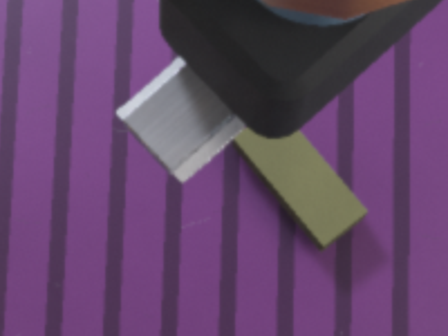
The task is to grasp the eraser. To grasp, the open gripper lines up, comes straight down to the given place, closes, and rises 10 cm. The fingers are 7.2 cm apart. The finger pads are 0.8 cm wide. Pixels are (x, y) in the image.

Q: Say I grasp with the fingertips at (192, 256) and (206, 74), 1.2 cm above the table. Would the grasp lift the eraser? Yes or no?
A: No
